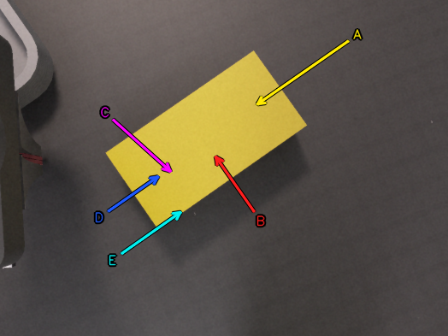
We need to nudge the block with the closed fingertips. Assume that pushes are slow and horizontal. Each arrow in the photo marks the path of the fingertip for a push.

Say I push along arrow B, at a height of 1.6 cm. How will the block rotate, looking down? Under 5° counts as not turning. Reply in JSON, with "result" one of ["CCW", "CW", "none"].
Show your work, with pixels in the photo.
The push goes from [253, 211] to [216, 157].
In the photo, it goes mostly up.
The center of mass is at [206, 142].
The push's line passes through the center of mass.
Pushing up, through the center of mass, slides it with almost no turn.
Answer: {"result": "none"}
